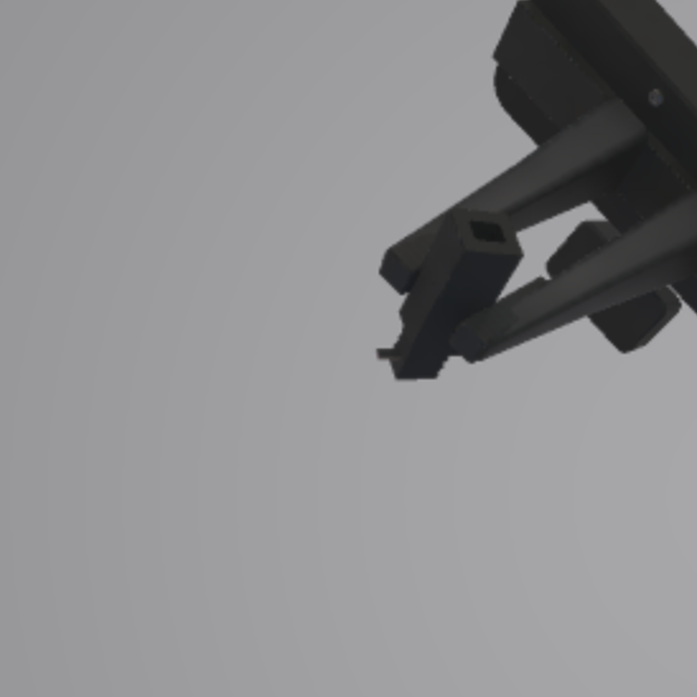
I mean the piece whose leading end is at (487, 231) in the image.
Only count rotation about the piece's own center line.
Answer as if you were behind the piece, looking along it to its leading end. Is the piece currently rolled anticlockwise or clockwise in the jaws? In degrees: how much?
Anticlockwise, 30°
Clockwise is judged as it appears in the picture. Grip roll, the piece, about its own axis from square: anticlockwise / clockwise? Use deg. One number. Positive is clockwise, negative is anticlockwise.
30
